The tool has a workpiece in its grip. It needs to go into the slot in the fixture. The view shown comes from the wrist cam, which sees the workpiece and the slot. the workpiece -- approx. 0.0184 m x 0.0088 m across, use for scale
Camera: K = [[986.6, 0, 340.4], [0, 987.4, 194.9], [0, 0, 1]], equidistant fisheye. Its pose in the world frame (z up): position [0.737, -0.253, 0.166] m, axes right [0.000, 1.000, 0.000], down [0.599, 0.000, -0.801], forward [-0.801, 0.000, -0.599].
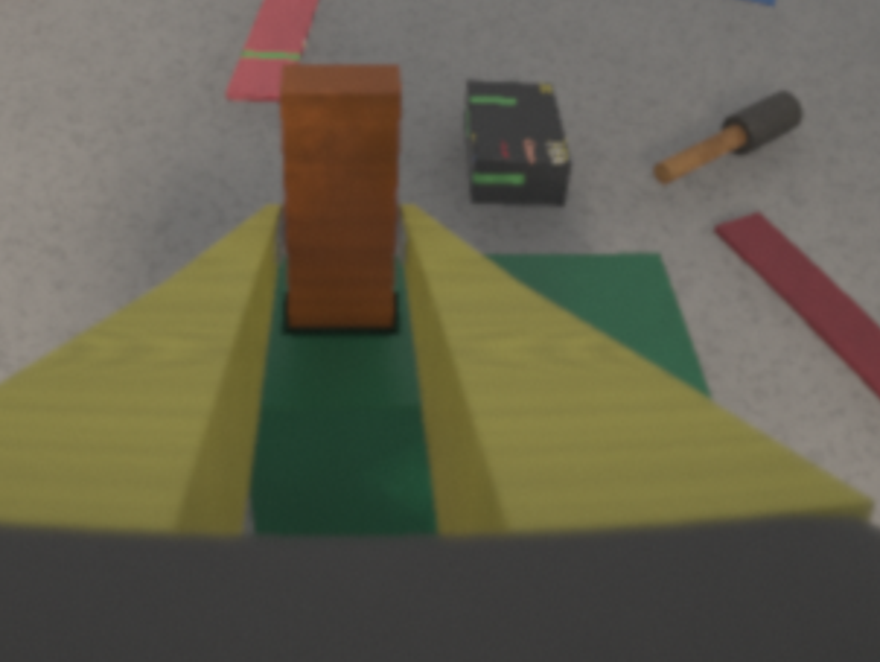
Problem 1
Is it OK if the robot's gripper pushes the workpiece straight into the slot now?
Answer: Yes. It's lined up and straight, so push it straight in.
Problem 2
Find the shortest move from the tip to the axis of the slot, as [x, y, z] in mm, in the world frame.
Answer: [-1.0, 0.1, 0.0]
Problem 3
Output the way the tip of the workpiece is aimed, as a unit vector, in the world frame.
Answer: [0.00, 0.00, -1.00]
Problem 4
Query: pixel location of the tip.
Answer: (340, 308)
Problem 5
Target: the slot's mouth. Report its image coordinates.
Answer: (341, 313)
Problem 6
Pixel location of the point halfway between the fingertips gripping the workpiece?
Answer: (340, 214)
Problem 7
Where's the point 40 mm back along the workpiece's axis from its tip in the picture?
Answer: (340, 123)
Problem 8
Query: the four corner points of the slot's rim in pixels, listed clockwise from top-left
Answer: (283, 290), (398, 290), (401, 336), (281, 336)
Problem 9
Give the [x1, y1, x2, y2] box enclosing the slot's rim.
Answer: [281, 290, 401, 336]
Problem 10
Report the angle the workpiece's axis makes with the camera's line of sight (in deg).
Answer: 47 degrees
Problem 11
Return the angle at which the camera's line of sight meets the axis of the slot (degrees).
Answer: 46 degrees
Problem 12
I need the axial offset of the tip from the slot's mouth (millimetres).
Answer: 2 mm
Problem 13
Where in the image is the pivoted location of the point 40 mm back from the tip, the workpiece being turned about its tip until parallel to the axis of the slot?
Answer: (340, 123)
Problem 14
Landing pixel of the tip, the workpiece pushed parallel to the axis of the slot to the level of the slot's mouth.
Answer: (340, 316)
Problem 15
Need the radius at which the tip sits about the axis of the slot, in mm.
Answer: 1 mm
